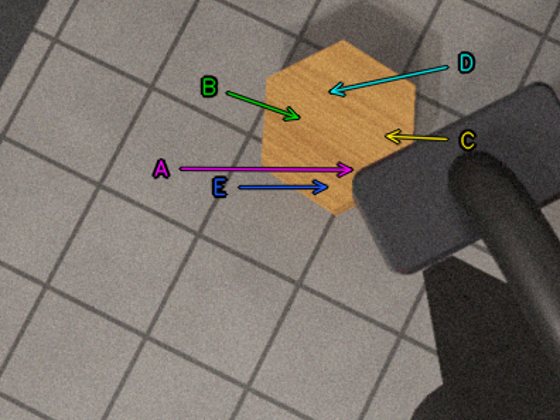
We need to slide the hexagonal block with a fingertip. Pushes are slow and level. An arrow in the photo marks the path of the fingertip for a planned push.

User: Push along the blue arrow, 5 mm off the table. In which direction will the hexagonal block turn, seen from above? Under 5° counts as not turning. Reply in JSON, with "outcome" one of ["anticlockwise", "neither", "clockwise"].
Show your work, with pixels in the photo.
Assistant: The push goes from (239, 187) to (325, 187).
In the photo, it goes mostly right.
The center of mass is at (339, 131). Projected to the push's height, it's at (340, 135).
The push's line passes below the center of mass.
Pushing right, below the center of mass, turns it counterclockwise.
Answer: {"outcome": "anticlockwise"}
